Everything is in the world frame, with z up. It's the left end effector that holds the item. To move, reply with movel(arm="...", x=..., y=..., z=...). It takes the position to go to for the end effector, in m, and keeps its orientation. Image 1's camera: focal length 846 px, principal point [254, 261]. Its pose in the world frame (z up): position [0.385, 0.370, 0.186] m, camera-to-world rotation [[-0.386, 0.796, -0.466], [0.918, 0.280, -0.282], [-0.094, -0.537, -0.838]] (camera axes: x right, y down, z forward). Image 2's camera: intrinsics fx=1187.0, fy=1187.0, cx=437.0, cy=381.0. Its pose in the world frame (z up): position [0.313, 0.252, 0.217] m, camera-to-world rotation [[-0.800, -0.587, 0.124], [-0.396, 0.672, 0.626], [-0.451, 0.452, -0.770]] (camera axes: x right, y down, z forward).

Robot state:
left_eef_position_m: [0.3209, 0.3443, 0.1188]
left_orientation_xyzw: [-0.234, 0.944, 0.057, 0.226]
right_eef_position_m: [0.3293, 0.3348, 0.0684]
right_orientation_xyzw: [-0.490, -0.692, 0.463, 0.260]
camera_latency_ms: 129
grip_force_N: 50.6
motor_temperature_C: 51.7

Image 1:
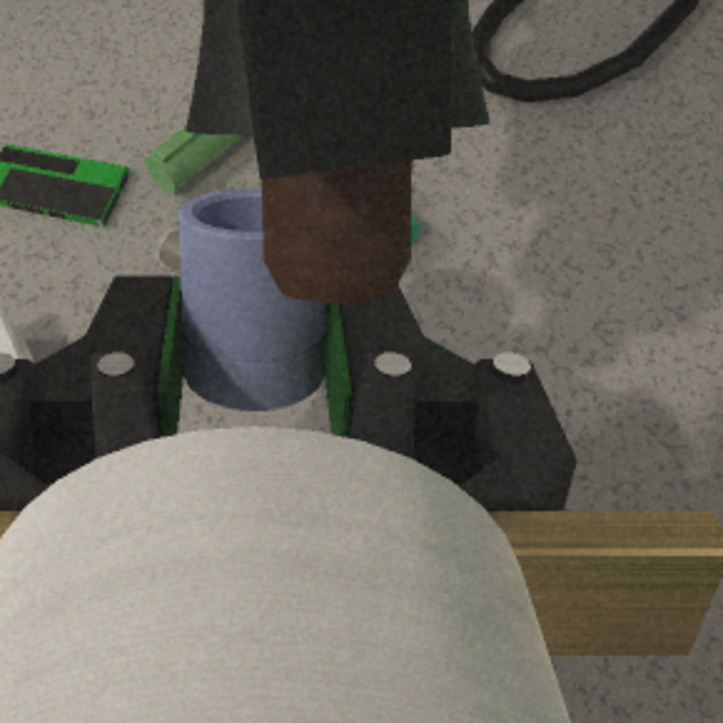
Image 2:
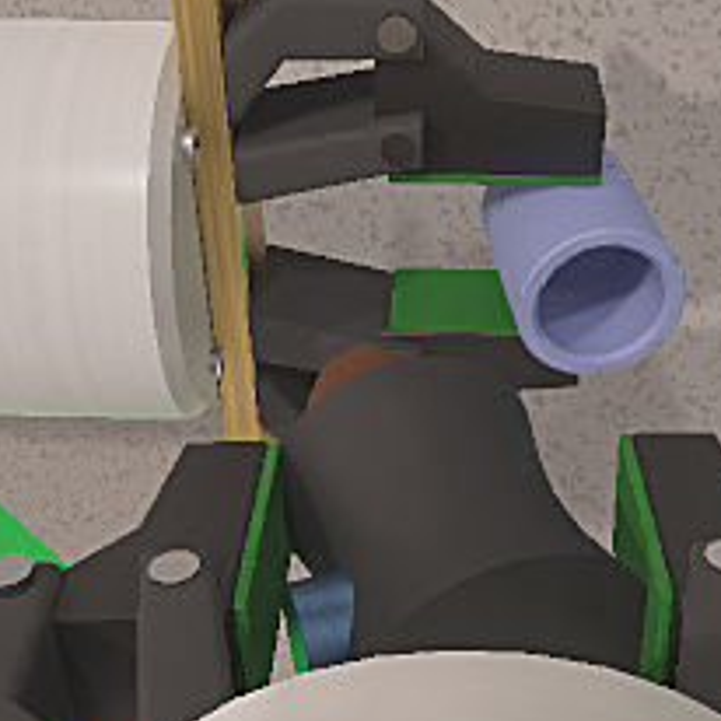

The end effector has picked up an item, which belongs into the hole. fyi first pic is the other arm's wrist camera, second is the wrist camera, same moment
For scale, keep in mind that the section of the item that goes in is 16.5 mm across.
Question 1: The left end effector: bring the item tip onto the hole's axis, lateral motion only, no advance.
movel(arm="left", x=0.3015, y=0.3242, z=0.1018)
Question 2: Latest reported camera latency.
129 ms
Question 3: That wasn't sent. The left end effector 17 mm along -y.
movel(arm="left", x=0.3209, y=0.3273, z=0.1188)
